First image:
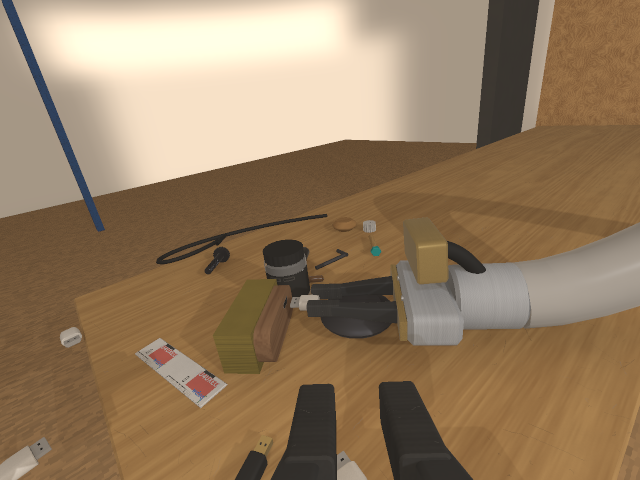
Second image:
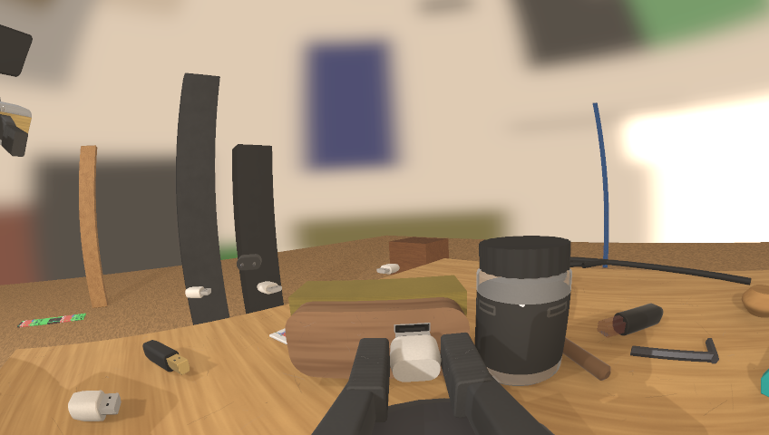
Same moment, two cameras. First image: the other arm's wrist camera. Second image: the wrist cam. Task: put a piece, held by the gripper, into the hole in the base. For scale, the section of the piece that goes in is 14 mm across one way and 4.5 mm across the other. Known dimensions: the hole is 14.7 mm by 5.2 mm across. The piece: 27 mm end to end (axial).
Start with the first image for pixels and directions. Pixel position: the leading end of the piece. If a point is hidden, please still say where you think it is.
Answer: (291, 302)
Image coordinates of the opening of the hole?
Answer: (285, 302)
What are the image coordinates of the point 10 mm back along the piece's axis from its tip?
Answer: (301, 302)
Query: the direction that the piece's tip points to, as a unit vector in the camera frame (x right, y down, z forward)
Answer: [-0.99, 0.05, 0.15]
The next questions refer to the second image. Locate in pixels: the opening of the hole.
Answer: (412, 330)
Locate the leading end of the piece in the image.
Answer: (412, 336)
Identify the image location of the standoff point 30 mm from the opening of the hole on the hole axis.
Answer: (416, 366)
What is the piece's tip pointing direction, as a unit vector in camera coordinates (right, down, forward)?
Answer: [0.04, -0.04, 1.00]
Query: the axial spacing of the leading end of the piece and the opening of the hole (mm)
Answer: 6.2
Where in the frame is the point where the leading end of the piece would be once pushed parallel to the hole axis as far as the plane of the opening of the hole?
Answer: (411, 330)
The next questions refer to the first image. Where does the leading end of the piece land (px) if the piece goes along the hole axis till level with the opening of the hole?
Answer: (285, 303)
